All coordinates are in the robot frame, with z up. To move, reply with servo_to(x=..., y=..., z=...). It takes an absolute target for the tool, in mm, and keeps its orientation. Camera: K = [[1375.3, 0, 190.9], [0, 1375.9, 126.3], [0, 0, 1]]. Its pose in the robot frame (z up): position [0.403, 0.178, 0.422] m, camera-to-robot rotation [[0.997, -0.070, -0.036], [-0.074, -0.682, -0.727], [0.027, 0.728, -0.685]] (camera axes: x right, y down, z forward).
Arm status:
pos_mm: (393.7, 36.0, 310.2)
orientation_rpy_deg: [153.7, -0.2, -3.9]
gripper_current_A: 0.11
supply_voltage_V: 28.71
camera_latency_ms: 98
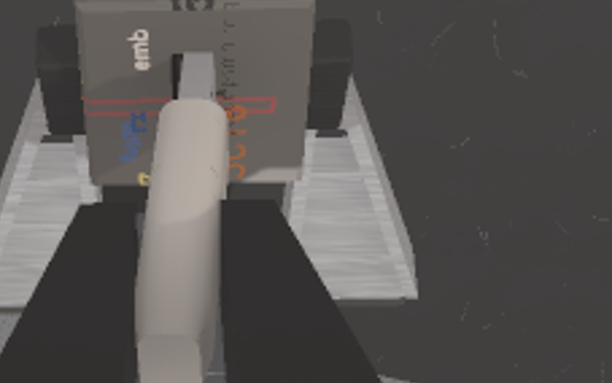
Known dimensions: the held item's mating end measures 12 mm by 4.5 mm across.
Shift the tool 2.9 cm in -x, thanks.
servo_to(x=364.7, y=36.0, z=310.2)
